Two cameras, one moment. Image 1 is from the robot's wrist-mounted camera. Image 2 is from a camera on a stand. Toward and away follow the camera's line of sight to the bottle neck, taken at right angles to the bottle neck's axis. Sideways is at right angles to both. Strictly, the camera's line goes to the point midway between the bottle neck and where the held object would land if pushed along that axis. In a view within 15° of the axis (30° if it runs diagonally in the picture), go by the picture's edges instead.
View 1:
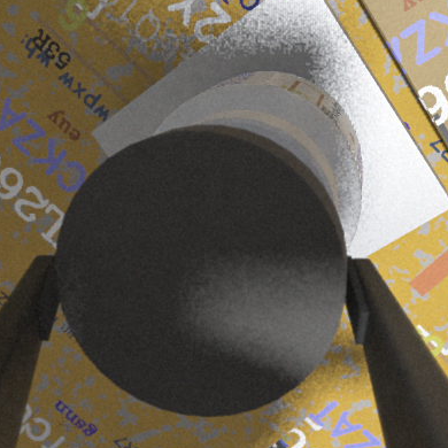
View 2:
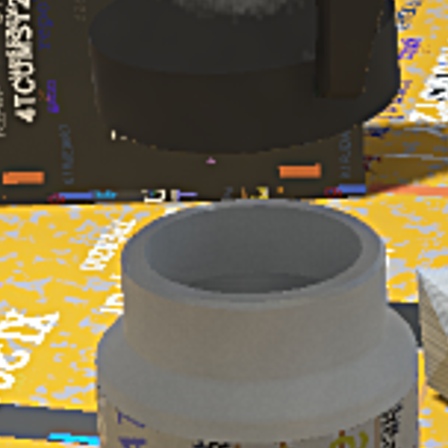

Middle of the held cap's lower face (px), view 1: (209, 261)
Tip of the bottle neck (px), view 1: (232, 221)
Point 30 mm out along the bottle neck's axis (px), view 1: (206, 263)
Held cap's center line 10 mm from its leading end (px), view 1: (199, 275)
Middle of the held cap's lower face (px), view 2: (248, 93)
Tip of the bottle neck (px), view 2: (252, 247)
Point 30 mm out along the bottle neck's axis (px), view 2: (247, 82)
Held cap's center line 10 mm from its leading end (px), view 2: (243, 37)
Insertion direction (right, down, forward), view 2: [0.04, 0.95, 0.31]
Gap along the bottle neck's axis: 28.0 mm
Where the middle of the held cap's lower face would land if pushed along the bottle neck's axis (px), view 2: (253, 247)
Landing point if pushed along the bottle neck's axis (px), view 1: (233, 222)

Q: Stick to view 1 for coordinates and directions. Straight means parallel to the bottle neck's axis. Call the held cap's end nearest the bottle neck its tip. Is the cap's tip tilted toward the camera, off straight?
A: No.

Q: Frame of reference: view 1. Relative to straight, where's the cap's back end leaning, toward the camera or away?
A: It's leaning toward the camera.

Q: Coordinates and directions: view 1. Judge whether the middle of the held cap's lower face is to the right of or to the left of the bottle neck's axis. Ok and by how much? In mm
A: Right, 0.3 mm

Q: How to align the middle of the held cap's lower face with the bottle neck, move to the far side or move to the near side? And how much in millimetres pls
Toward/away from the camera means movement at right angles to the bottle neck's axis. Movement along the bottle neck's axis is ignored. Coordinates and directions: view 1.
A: Near side, 0.1 mm

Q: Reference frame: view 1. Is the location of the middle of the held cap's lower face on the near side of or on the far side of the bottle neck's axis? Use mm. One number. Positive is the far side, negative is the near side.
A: 0.1

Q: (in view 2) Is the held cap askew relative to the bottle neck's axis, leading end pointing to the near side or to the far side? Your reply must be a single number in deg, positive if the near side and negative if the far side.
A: -1
